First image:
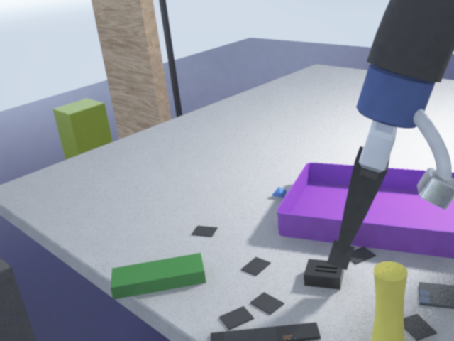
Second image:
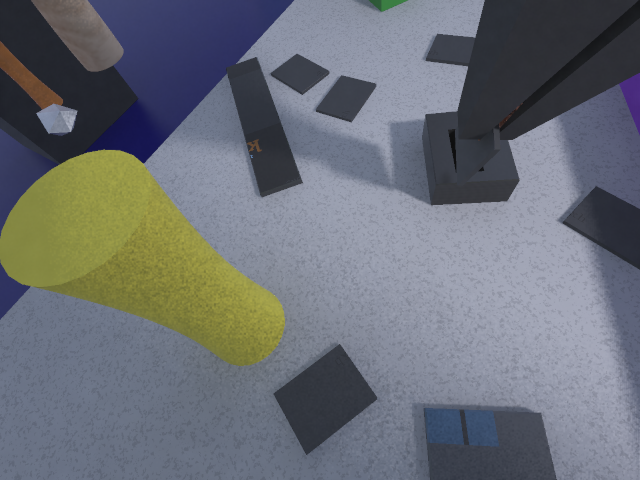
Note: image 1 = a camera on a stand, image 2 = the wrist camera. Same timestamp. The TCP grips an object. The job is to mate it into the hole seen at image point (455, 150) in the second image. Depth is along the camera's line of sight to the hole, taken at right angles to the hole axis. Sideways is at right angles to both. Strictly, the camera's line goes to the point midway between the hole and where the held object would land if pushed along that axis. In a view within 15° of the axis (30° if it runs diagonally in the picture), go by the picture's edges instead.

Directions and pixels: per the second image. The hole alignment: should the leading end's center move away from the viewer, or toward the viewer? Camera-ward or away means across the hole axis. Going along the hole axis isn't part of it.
away
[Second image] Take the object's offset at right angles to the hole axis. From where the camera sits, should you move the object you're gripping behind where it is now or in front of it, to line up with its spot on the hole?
Behind
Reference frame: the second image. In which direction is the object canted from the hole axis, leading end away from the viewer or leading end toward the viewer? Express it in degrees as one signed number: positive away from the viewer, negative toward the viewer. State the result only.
+13
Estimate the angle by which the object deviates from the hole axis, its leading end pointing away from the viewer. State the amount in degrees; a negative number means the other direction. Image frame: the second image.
+13
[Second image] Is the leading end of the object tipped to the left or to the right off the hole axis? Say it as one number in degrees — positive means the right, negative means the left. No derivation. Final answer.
-12
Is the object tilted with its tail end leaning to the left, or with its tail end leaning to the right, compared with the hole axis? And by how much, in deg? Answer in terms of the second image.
12 degrees right
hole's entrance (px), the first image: [325, 271]
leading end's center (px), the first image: [336, 266]
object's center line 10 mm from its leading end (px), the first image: [339, 259]
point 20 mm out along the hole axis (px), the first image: [325, 257]
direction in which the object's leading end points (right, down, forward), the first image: [-0.20, 0.90, 0.39]
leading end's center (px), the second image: [458, 157]
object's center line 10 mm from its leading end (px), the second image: [468, 146]
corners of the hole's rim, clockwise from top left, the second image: [447, 129], [456, 128], [464, 172], [455, 172]
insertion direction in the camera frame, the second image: [0.16, 0.46, 0.88]
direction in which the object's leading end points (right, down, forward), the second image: [0.05, 0.19, 0.98]
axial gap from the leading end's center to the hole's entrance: 10.5 mm
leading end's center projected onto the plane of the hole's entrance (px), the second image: [453, 174]
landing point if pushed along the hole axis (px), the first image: [336, 273]
